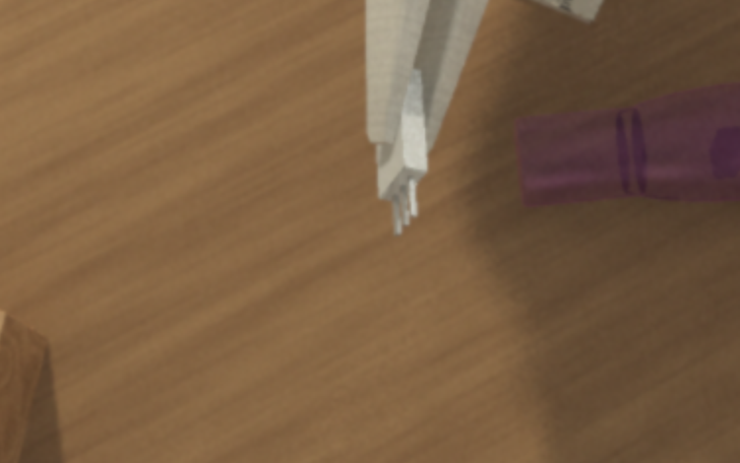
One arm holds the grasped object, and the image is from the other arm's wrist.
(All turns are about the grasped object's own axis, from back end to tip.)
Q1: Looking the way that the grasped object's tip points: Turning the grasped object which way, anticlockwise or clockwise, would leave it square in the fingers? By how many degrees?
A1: 14° anticlockwise
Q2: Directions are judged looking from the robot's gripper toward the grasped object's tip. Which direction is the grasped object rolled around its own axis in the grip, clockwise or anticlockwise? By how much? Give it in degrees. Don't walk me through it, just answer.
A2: 14° clockwise
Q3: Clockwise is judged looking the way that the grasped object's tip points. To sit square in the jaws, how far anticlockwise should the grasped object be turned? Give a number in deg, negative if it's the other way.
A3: 14
